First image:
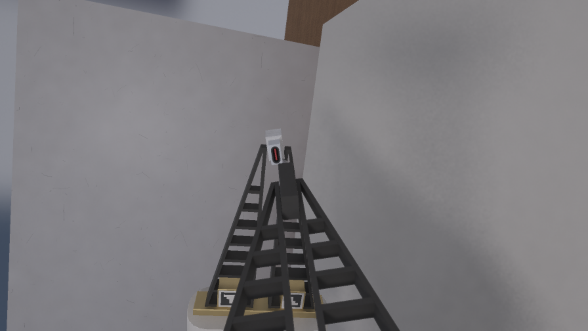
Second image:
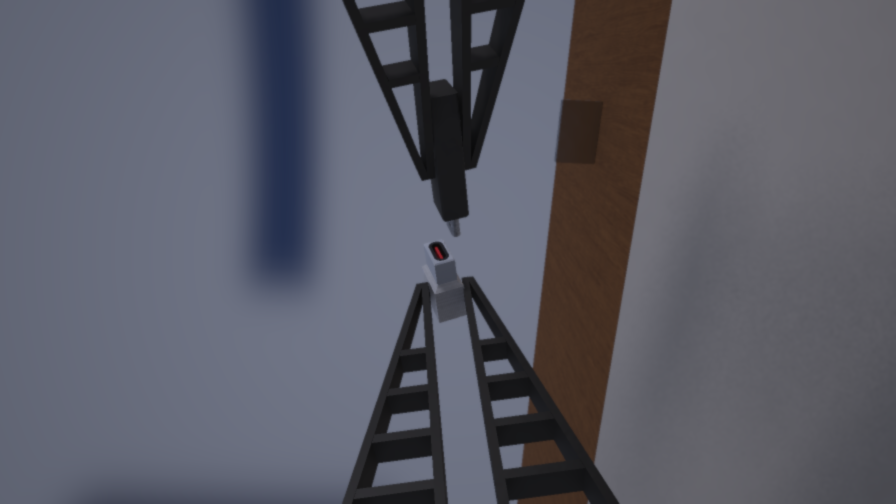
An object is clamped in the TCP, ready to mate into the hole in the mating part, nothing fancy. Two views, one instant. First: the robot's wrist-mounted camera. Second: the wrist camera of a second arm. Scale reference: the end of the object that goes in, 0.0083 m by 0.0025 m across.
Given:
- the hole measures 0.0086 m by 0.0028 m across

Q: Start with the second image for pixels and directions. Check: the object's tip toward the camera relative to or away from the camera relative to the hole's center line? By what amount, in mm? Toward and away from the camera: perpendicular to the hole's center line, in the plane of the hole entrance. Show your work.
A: The second image: tip at (453, 229), hole at (438, 250)
The first image: tip at (285, 167), hole at (275, 155)
Let g be the gap along the axis, d the offset away from the second image's camera, and s the offset to the right in the second image
s ≈ 5.2 mm
In the second image it looks 5.5 mm out along the axis: 0.81 g + 0.59 d - 0.01 s = 5.5
In the first image it looks 6.8 mm out along the axis: 0.39 g - 0.91 d + 0.15 s = 6.8
Solving: g = 8.9 mm, d = -2.8 mm
Final answer: 2.8 mm toward
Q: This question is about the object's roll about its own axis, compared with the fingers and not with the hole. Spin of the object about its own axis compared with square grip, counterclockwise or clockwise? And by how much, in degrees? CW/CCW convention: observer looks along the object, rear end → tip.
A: 3° clockwise
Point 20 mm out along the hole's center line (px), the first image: (276, 170)
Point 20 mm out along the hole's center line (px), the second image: (430, 194)
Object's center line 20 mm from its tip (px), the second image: (446, 169)
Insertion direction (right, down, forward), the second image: [0.10, 0.80, 0.59]
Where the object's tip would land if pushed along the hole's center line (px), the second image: (456, 254)
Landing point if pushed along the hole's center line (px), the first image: (284, 160)
